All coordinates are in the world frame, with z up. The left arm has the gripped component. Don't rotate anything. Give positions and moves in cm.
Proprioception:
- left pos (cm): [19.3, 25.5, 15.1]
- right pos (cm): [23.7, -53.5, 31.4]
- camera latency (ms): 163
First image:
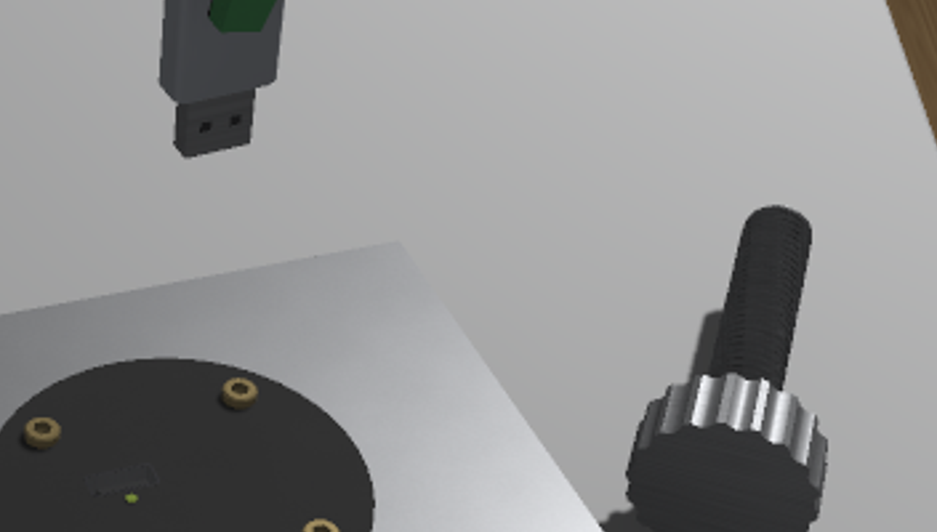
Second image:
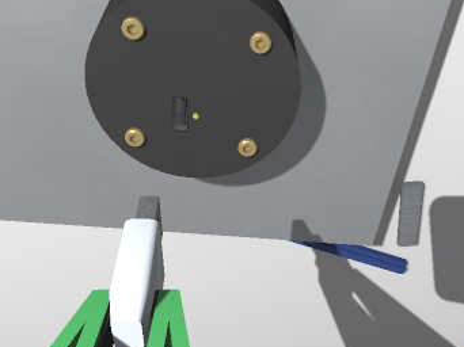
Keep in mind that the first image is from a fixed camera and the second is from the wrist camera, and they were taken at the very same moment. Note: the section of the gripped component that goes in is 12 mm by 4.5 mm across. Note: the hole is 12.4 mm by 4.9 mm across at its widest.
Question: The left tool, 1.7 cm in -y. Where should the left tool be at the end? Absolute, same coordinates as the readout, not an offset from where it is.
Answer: [19.3, 23.8, 15.1]

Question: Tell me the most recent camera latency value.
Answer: 163 ms
